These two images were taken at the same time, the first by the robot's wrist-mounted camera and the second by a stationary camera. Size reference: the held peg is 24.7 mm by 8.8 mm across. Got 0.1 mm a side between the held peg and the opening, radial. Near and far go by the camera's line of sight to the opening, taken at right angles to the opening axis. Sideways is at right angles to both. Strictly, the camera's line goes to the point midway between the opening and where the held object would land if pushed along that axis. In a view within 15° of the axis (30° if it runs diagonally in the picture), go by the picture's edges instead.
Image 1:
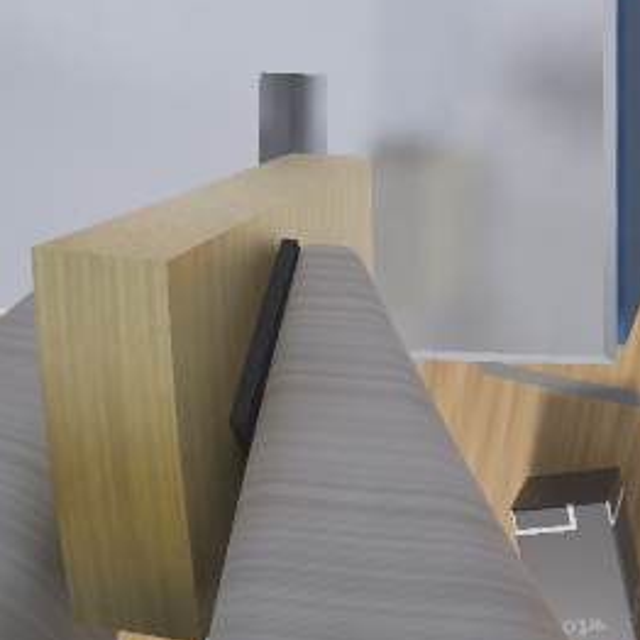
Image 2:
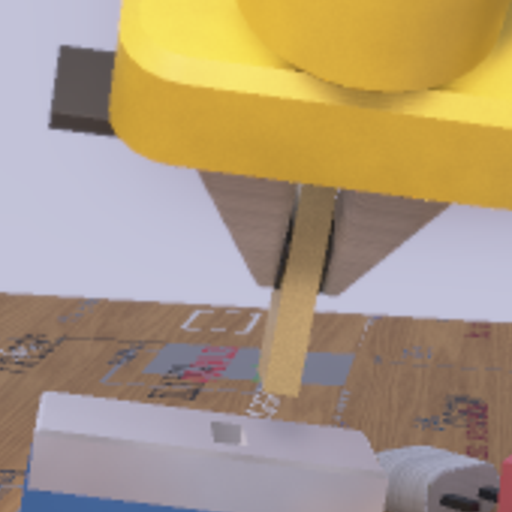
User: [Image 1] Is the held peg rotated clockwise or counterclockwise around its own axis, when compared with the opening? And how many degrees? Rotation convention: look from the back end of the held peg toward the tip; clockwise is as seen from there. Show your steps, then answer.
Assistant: Across its tip, its midline runs from (331, 154) to (337, 373)
Matched to the opening, that would run from (331, 154) to (337, 373)
So it's rolled about 0°
Answer: 0°
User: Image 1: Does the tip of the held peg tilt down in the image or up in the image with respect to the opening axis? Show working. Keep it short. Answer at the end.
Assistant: Tip at (333, 266)
50 mm back along its center line: (158, 417)
If it were straight, that would be at (136, 388)
The difference has a component of 35.5 px down in the image
At about 15.41 px/mm, that's 35.5 / 15.41 = 2.3 mm
Its back end leans asin(2.3 / 50) = 3° that way, so its tip points up in the image
Answer: Up
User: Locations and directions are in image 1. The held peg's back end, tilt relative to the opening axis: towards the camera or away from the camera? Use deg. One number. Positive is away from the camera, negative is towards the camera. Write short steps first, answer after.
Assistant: If it were straight, the held peg would be seen about 18° from end-on
It's seen about 18° from end-on
Its back end leans 18 - 18 = 0°
Answer: 0
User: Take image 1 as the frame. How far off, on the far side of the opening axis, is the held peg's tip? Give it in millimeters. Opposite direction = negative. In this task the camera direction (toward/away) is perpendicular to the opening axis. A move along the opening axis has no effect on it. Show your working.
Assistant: Image 1: tip at (333, 266), opening at (292, 172)
Image 2: tip at (277, 382), opening at (228, 433)
Let g be the gap along the axis, d the offset away from image 1's camera, and s the offset downward in image 1
s ≈ 11.9 mm
In image 1 it looks -1.4 mm out along the axis: 0.31 g + 0.94 d - 0.13 s = -1.4
In image 2 it looks 14.8 mm out along the axis: 0.98 g - 0.11 d - 0.19 s = 14.8
Solving: g = 16.8 mm, d = -5.4 mm
Answer: -5.4
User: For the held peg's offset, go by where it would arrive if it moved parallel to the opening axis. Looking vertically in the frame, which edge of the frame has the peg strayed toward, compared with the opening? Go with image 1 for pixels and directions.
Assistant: The bottom edge
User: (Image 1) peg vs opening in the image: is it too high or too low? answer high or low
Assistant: low
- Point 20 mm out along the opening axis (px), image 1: (237, 187)
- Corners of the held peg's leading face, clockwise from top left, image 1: (292, 153), (370, 155), (376, 376), (298, 371)
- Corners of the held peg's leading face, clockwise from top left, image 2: (257, 369), (290, 374), (297, 397), (263, 391)
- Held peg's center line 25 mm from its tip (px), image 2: (295, 288)
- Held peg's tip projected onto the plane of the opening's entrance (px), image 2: (267, 445)
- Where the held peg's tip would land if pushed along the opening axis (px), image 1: (368, 244)
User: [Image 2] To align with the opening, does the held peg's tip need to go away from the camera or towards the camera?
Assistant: Away
